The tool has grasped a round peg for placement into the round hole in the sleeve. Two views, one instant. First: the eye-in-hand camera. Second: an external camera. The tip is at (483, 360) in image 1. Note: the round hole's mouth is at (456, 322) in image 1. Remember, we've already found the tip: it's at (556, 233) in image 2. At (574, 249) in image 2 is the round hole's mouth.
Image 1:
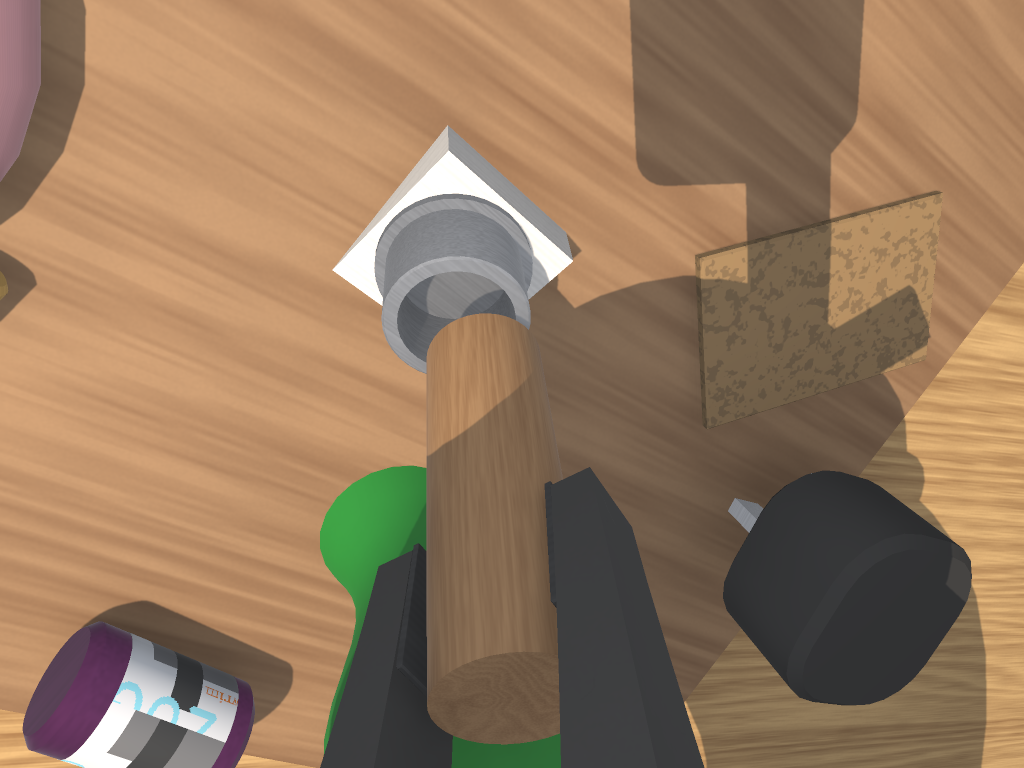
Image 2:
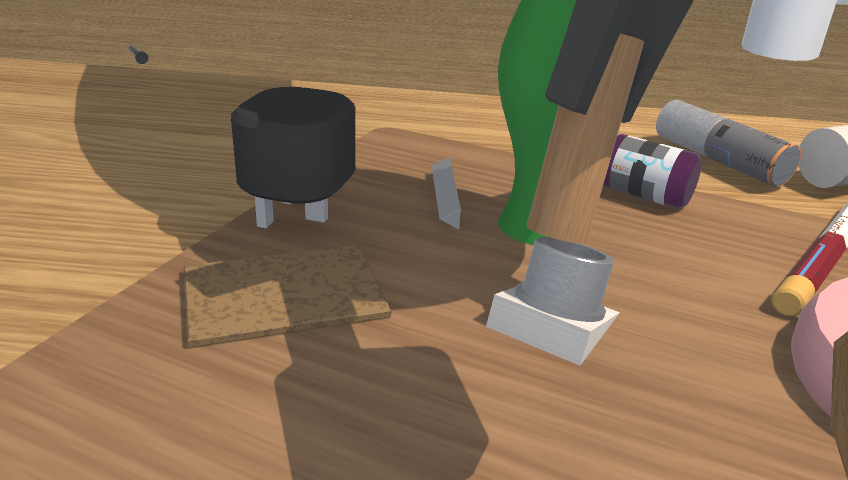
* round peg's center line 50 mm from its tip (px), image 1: (505, 602)
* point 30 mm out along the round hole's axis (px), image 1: (462, 443)
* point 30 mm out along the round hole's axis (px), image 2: (600, 157)
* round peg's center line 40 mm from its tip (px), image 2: (590, 111)
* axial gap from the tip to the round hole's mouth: 0.28 cm
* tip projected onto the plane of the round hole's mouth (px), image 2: (554, 241)
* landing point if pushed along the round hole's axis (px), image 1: (482, 351)
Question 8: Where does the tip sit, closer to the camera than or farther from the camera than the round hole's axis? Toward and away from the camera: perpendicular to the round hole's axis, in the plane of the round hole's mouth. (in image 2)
farther
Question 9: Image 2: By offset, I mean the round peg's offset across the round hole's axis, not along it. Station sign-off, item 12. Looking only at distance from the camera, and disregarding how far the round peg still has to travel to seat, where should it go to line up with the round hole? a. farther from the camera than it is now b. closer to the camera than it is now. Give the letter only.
b
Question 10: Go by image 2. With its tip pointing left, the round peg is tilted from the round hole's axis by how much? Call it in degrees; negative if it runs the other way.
0
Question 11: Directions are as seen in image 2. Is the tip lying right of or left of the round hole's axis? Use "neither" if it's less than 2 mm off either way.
left
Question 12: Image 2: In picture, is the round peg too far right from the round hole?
No
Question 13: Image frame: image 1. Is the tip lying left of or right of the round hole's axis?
right
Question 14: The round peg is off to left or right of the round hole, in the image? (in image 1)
Right
